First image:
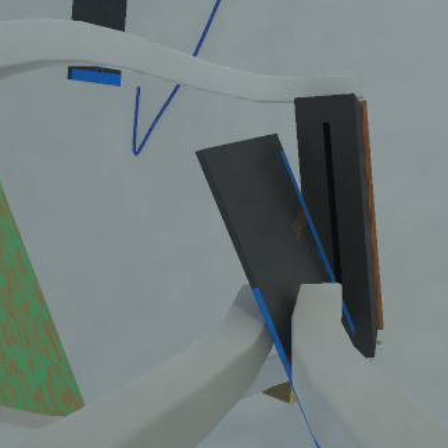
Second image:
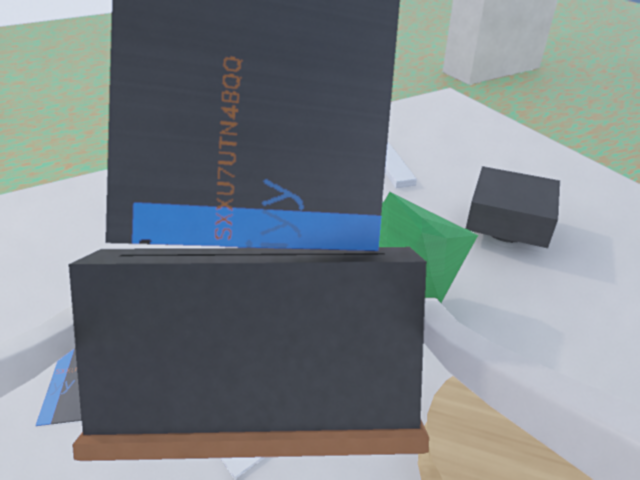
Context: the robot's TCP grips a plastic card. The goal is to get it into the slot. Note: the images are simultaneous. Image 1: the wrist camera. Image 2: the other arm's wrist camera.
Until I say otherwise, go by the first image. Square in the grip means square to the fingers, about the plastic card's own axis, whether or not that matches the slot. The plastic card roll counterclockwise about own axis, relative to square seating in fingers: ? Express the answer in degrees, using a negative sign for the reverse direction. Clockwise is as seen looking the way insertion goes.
21
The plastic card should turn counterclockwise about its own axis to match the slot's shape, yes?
no
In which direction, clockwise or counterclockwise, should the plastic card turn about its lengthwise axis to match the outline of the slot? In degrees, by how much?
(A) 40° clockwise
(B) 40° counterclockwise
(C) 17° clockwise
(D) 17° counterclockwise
C
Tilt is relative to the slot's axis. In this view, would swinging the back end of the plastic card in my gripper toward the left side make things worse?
No
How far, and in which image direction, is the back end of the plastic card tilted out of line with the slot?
3° to the right
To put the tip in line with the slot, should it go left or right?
right
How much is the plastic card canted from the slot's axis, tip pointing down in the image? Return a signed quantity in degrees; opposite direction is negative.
-4
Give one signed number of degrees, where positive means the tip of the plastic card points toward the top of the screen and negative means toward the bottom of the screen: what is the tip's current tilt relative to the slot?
4
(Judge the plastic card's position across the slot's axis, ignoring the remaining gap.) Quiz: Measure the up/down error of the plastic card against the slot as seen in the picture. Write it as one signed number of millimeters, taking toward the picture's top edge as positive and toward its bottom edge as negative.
-1 mm
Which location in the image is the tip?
[314, 232]
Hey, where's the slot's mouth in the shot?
[334, 228]
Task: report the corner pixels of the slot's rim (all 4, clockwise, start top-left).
[322, 125], [329, 124], [345, 330], [339, 331]
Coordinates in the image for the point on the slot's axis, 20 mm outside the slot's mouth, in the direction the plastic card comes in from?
[326, 236]
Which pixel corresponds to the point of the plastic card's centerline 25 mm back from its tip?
[307, 251]
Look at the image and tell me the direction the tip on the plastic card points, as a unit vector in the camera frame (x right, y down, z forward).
[-0.05, -0.10, 0.99]
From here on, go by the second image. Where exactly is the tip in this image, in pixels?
[253, 247]
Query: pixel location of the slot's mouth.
[253, 254]
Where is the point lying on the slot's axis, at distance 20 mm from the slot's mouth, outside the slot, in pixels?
[251, 157]
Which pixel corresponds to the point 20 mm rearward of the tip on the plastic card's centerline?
[259, 145]
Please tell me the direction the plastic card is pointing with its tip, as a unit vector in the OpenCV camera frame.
[-0.07, 0.99, 0.11]
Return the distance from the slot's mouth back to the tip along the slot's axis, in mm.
2
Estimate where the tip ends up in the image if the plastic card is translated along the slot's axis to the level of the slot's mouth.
[253, 259]
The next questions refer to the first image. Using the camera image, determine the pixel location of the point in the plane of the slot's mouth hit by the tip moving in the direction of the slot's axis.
[315, 231]
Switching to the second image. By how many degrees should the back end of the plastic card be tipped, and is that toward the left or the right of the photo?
5°, toward the left.
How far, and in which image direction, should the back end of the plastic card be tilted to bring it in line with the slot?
5° to the left
